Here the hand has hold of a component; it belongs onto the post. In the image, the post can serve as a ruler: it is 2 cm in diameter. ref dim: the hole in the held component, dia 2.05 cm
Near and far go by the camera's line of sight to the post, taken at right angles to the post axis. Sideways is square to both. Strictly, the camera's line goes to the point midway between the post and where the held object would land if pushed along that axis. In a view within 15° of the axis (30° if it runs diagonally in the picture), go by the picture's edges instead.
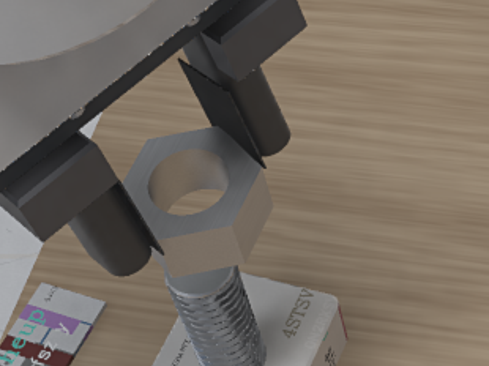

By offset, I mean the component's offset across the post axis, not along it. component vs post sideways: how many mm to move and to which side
5.2 mm, left

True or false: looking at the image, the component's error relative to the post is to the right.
True

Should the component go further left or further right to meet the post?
left

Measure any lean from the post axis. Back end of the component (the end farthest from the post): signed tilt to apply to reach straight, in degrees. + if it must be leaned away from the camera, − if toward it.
2°

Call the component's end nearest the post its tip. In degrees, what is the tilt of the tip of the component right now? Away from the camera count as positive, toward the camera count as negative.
+2°

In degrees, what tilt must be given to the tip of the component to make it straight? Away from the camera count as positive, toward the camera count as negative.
-2°

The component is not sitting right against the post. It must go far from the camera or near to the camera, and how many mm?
Far from the camera, by 2.7 mm.
